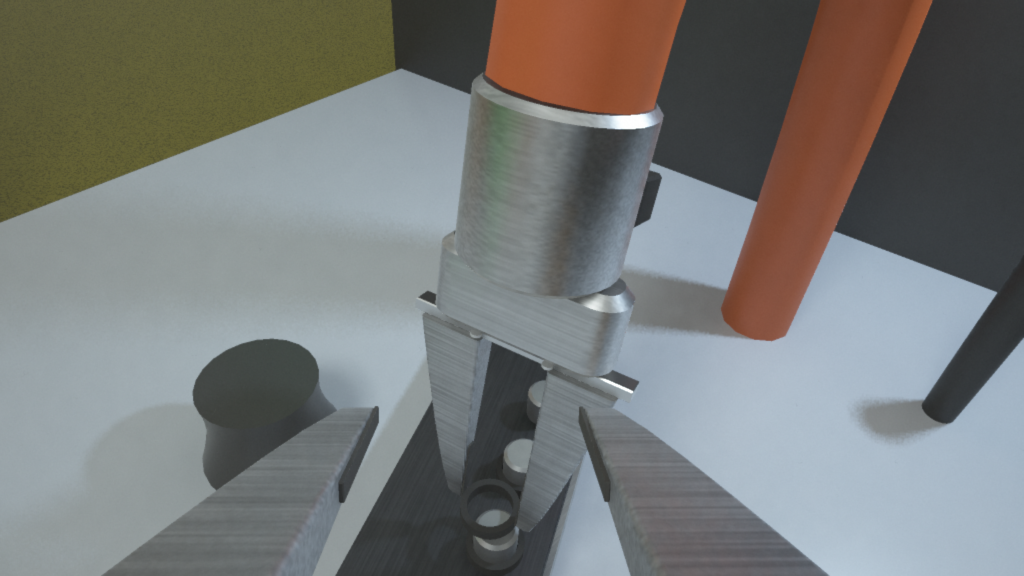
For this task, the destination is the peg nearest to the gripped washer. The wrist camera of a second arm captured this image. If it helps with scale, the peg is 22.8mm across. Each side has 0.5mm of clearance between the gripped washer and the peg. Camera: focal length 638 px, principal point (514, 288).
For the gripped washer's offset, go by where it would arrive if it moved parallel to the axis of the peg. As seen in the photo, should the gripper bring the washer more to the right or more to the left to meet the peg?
It should bring it more to the right.
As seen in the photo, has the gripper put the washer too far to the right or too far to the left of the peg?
It has put it too far to the left.
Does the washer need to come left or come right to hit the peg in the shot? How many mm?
Right, 4.0 mm
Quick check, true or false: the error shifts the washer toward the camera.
False
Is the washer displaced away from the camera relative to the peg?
Yes
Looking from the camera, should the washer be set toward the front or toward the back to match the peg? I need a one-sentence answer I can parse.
It should be set toward the front.
